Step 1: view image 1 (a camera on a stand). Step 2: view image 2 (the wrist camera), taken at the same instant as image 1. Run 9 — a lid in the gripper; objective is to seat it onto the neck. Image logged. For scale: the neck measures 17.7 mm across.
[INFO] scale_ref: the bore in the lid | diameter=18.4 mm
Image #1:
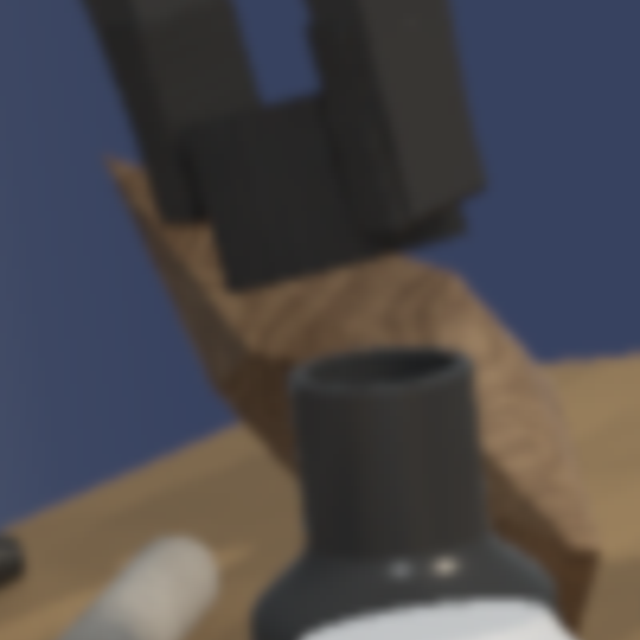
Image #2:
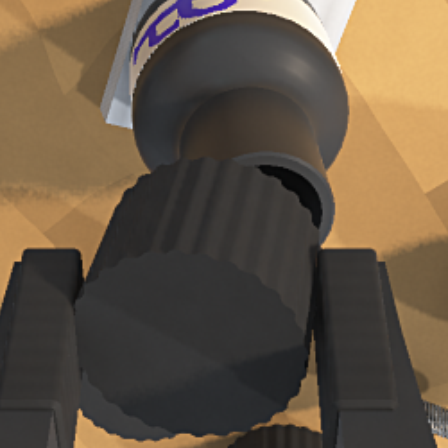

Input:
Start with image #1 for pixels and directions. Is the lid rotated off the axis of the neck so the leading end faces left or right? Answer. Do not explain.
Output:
Right
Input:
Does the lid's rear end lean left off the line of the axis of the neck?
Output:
Yes
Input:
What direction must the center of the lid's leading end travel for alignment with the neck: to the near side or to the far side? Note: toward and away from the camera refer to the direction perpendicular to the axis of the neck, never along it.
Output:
Near side
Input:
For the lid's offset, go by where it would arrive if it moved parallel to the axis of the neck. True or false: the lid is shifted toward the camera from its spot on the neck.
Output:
False
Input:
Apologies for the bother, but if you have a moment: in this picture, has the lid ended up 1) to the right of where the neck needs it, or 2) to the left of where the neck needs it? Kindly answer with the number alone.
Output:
2
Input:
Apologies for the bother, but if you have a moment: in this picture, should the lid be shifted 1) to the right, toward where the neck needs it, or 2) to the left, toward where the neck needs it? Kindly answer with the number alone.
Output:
1
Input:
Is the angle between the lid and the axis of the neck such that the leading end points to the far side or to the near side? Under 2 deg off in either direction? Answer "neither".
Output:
Near side
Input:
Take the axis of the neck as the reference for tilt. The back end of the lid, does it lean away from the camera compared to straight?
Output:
Yes
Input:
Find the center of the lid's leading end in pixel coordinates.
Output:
[348, 264]
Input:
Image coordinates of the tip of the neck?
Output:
[381, 366]
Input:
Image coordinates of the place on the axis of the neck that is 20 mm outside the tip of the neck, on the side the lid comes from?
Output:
[362, 159]
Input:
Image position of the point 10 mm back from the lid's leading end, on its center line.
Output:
[321, 162]
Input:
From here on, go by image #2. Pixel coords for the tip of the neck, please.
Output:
[261, 217]
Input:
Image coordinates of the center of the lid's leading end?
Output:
[215, 248]
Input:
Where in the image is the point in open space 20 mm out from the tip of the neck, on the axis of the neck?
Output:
[284, 325]
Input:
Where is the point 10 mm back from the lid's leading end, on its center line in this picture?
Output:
[199, 305]
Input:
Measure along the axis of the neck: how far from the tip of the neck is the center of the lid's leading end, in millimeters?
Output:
8.8 mm
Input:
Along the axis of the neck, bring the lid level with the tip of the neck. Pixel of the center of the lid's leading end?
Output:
[209, 204]
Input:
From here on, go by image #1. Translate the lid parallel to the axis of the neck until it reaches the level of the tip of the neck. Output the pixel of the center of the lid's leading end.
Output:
[356, 353]
